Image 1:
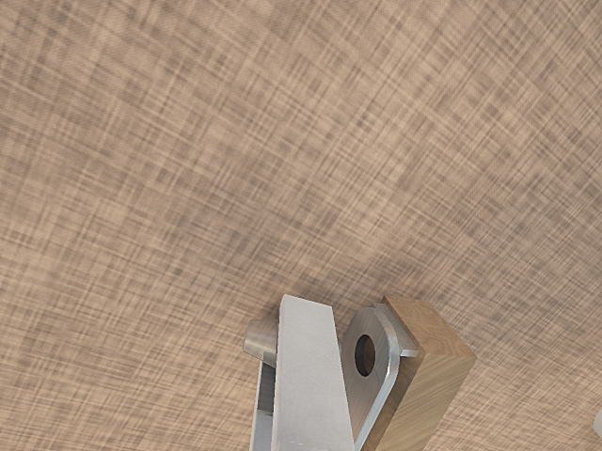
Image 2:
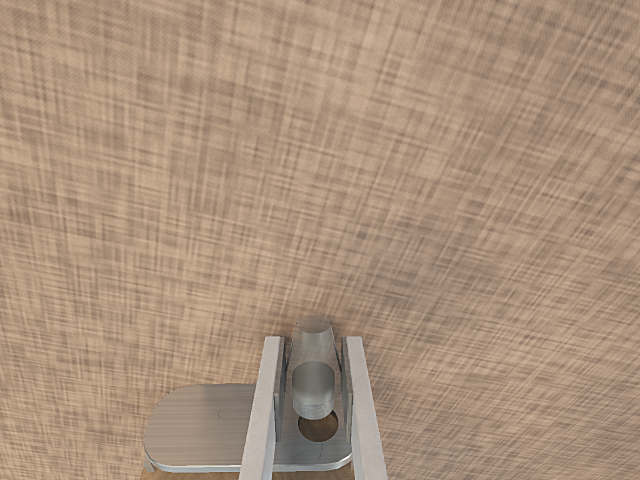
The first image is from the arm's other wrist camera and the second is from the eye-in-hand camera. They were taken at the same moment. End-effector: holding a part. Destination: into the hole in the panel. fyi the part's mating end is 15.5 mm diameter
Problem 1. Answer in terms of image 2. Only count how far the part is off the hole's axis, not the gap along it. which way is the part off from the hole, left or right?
left

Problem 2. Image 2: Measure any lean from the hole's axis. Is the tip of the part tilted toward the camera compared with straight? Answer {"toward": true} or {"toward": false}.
{"toward": true}
